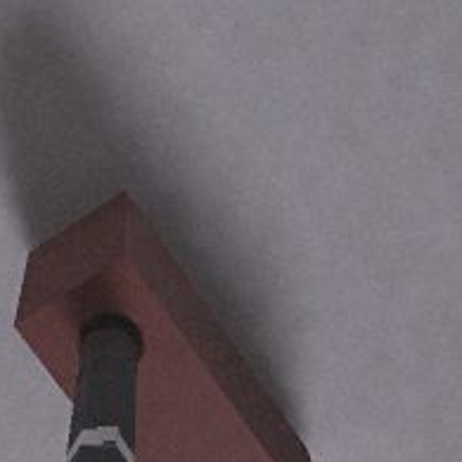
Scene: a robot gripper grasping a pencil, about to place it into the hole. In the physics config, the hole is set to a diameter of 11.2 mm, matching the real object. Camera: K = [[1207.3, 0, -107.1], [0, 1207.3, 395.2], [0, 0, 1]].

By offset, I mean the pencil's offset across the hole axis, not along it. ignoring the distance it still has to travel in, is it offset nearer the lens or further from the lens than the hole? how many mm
further from the lens, 0.7 mm
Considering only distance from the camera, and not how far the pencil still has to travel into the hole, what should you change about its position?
Move it closer to the camera
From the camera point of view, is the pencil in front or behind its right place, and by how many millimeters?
Behind, 0.7 mm
